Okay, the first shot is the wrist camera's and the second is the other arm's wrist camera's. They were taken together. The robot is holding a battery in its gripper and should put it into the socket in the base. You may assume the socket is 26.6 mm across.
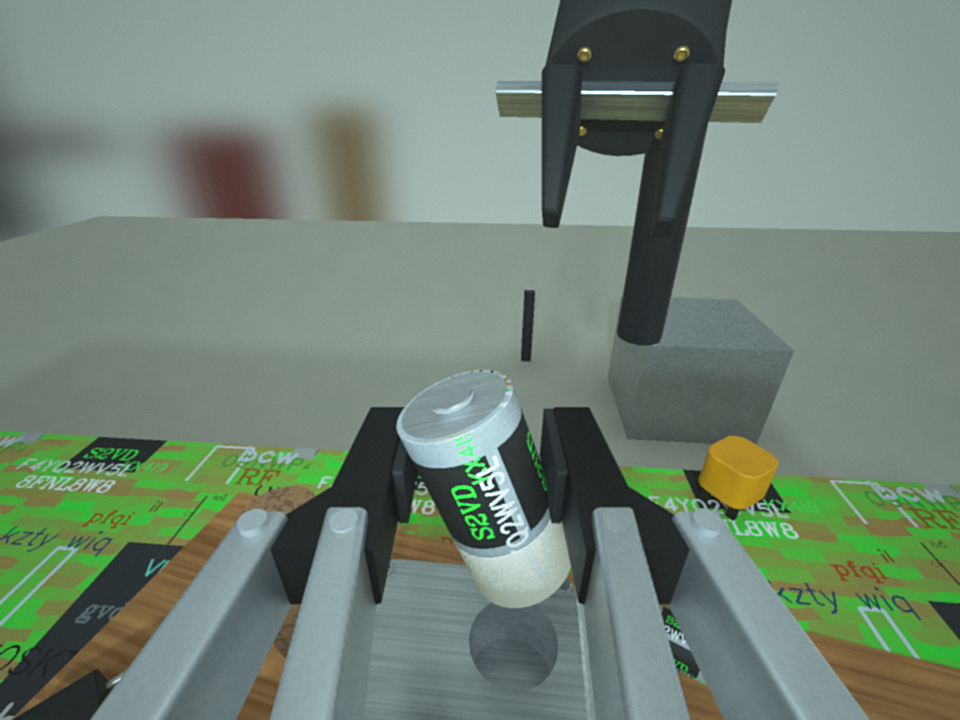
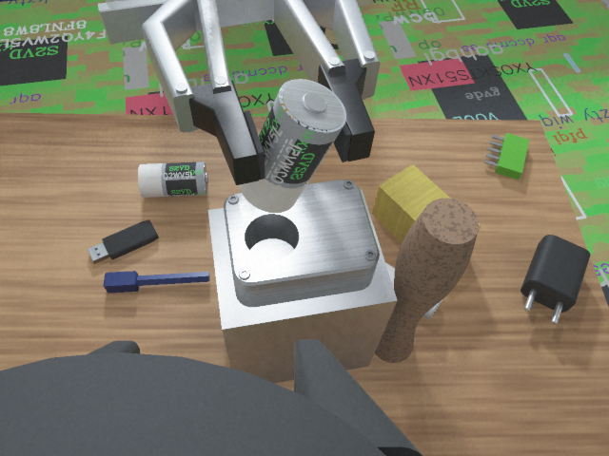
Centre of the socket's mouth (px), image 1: (513, 640)
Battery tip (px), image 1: (522, 560)
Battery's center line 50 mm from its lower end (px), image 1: (453, 402)
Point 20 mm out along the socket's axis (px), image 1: (516, 600)
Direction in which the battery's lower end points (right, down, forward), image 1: [0.33, 0.85, 0.41]
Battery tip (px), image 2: (268, 188)
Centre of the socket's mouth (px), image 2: (271, 236)
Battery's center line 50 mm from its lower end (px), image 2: (313, 104)
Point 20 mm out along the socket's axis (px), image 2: (271, 212)
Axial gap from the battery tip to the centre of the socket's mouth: 38 mm
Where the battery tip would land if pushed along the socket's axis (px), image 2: (269, 236)
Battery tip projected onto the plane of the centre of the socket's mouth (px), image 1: (516, 641)

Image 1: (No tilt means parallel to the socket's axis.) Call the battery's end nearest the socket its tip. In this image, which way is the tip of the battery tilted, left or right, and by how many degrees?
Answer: Right, 20 degrees

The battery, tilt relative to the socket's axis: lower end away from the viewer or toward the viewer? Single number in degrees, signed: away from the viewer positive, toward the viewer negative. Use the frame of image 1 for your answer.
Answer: -1

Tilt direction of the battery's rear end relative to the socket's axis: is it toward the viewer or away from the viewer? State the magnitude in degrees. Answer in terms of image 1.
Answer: Away, 1 degree

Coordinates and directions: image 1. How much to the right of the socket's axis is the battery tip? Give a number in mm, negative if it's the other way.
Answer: 1

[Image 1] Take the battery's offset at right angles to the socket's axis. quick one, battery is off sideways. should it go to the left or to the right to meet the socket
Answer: to the left
